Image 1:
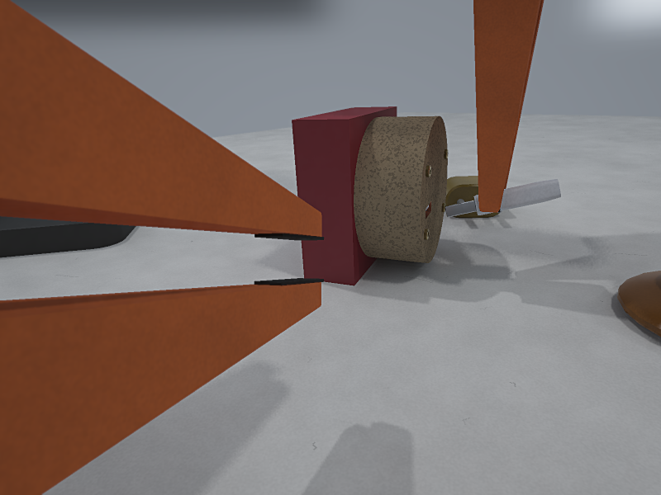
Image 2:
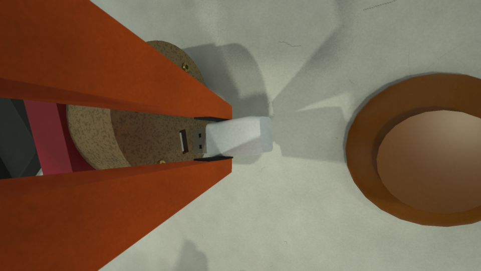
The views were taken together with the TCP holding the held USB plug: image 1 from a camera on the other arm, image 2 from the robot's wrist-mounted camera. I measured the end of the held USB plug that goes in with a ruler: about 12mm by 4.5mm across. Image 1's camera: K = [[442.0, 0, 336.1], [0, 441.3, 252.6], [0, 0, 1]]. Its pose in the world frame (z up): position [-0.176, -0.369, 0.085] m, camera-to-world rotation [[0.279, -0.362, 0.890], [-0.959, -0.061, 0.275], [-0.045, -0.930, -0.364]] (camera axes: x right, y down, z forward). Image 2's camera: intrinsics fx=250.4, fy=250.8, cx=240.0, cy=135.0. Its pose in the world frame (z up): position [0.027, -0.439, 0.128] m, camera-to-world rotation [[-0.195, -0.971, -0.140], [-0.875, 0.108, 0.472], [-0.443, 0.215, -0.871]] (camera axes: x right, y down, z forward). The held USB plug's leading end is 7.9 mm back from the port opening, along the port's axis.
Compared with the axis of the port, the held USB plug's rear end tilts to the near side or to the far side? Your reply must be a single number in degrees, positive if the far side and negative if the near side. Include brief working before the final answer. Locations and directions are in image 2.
If it were straight, the held USB plug would be seen about 53° from end-on
It's seen about 37° from end-on
Its rear end leans 53 - 37 = 16° to the near side, so its tip points to the far side
Final answer: -16

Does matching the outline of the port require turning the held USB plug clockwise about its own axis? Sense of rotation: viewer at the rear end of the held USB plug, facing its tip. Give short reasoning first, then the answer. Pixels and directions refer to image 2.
Across its tip, its midline runs from [196, 129] to [197, 154]
Matched to the port, that would run from [193, 130] to [199, 153]
So it's rolled about 13° clockwise
Final answer: No

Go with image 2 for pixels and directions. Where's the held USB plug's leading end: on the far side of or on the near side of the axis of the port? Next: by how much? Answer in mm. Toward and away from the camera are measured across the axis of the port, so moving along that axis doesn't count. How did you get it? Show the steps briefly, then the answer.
Image 2: tip at [196, 141], port at [184, 141]
Image 1: tip at [446, 211], port at [428, 210]
Let g be the gap along the axis, d the offset away from image 2's camera, and s the offset downward in image 2
s ≈ 0.0 mm
In image 2 it looks 6.1 mm out along the axis: 0.77 g + 0.64 d = 6.1
In image 1 it looks 0.1 mm across the axis (down is positive): 1.0 d + 0.04 s = 0.1
Solving: g = 7.8 mm, d = 0.1 mm
Final answer: Far side, 0.1 mm
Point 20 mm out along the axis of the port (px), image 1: [476, 213]
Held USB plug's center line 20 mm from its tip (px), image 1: [496, 201]
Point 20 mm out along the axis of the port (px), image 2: [217, 141]
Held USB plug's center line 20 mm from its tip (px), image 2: [224, 138]
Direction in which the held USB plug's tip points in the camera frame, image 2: [-0.73, 0.08, 0.68]
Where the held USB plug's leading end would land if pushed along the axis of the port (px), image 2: [184, 141]
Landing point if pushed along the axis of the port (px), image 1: [428, 210]

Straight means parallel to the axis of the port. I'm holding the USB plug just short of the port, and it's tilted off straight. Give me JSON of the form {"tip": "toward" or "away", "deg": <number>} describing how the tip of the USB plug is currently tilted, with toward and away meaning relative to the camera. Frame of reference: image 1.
{"tip": "toward", "deg": 4}

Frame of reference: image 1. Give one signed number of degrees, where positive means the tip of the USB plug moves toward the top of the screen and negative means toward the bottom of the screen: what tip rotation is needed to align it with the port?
16
